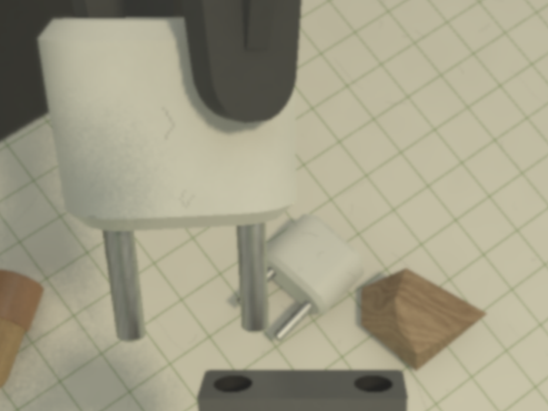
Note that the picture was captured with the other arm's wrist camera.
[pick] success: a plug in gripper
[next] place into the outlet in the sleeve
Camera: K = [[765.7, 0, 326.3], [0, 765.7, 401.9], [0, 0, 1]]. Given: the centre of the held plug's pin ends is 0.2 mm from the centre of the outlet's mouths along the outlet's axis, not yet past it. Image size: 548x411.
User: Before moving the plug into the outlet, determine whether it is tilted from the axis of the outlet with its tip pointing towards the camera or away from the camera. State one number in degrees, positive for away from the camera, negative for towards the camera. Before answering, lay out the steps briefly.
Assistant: If it were straight, the plug would be seen about 67° from end-on
It's seen about 68° from end-on
Its rear end leans 68 - 67 = 1° away from the camera, so its tip points towards the camera
So: -1
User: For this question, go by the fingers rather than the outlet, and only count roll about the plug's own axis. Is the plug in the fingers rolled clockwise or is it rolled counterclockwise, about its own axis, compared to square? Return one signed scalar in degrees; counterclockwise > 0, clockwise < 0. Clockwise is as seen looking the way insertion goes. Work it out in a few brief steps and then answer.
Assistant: Across its tip, its midline runs from (117, 339) to (268, 328)
Square in the fingers, that would run from (125, 352) to (256, 316)
So it's rolled about 28° clockwise
So: -28
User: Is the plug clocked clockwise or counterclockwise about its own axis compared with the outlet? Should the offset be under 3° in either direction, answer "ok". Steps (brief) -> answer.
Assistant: Across its tip, its midline runs from (117, 339) to (268, 328)
Matched to the outlet, that would run from (119, 333) to (269, 333)
So it's rolled about 11° counterclockwise
So: counterclockwise
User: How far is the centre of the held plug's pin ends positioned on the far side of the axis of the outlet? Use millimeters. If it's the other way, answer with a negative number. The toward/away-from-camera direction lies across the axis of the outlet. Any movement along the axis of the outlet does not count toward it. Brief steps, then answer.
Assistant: Tip at (194, 333), outlet at (303, 383)
Gap along the axis ≈ 0.2 mm
Pushed straight in, it lands at (194, 334)
Its miss has a component of 54.1 px away from the camera
Scale that way ≈ 2.86 px/mm
Offset = 54.1 / 2.86 = 18.9 mm
So: 18.9
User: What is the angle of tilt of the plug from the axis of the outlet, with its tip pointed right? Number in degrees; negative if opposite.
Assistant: 0
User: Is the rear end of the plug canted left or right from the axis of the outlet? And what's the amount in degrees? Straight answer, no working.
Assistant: 0°
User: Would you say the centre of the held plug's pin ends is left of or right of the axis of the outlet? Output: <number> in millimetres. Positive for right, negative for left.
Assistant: -15.2
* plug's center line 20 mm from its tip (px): (183, 203)
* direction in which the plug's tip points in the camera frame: [0.00, 0.89, 0.46]
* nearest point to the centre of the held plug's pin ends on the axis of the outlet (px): (303, 382)
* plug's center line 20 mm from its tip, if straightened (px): (183, 203)
